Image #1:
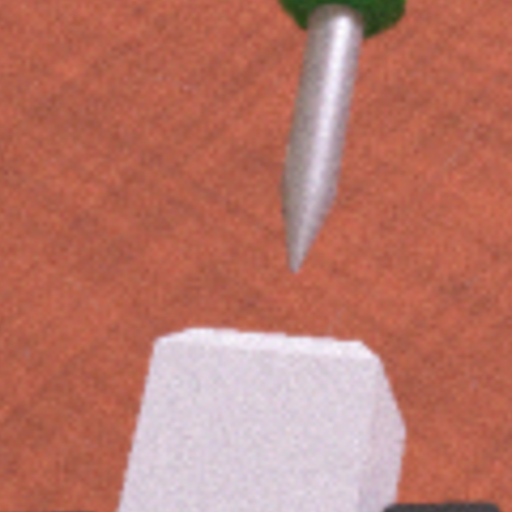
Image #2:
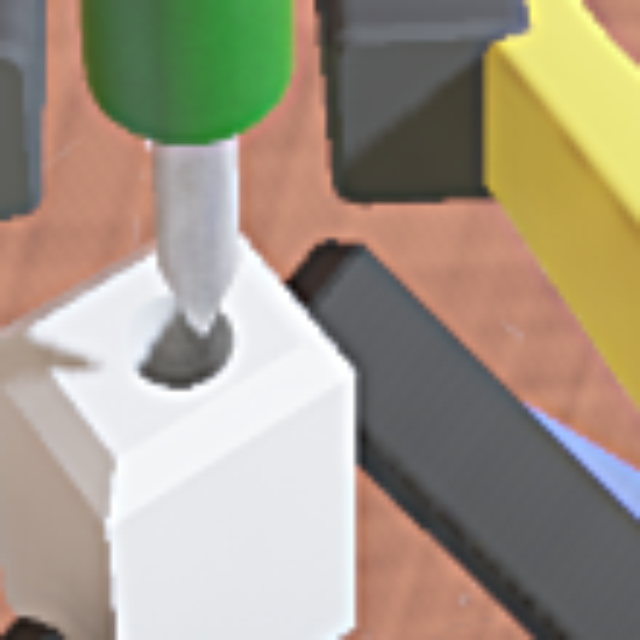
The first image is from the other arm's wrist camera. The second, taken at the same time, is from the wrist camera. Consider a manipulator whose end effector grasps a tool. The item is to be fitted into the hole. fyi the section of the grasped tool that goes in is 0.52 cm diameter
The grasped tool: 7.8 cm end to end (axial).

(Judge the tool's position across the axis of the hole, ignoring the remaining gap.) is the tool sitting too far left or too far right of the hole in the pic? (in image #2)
too far right
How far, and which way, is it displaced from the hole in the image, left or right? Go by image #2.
1.6 mm right
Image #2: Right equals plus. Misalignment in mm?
1.6 mm
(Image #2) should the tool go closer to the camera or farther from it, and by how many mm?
farther from the camera, 3.7 mm
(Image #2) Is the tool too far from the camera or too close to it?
Too close to the camera, by 3.7 mm.
